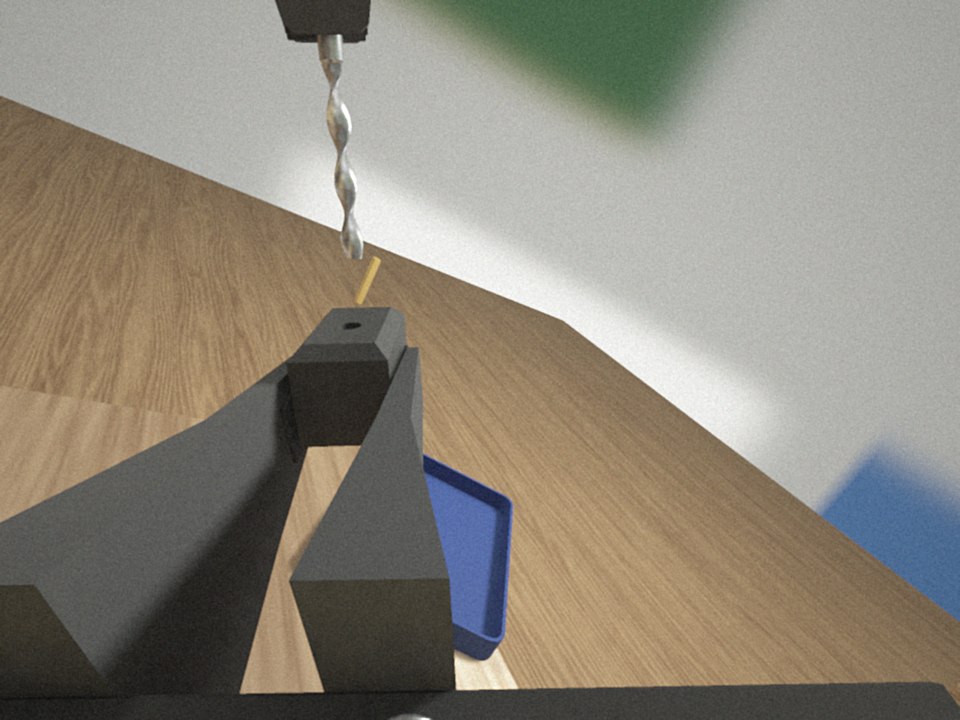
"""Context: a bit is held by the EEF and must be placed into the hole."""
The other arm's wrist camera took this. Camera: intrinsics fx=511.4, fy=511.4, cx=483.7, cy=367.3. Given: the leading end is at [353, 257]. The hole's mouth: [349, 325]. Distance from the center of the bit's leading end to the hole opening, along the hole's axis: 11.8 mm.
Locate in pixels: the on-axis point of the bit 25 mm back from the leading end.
[334, 85]
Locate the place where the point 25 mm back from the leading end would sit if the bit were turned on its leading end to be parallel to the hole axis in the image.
[334, 85]
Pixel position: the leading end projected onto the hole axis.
[341, 257]
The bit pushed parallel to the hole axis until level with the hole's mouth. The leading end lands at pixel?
[361, 325]
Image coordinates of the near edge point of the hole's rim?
[350, 329]
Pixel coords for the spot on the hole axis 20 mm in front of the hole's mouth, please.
[335, 205]
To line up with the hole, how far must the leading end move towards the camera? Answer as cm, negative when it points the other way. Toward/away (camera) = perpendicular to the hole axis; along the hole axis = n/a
-0.1
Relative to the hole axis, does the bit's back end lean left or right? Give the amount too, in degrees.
0°
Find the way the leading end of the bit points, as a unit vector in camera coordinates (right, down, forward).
[0.01, 0.92, 0.39]
